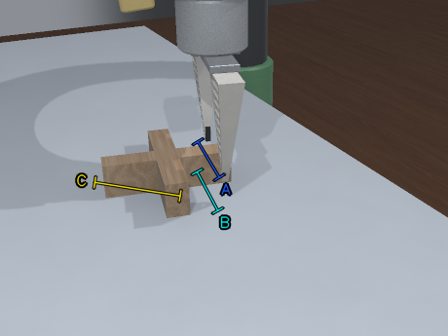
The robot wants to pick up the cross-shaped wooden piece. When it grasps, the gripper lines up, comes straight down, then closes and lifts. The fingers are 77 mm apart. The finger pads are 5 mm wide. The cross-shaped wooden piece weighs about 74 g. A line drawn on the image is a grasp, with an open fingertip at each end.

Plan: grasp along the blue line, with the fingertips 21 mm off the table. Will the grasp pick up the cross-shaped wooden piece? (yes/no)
yes
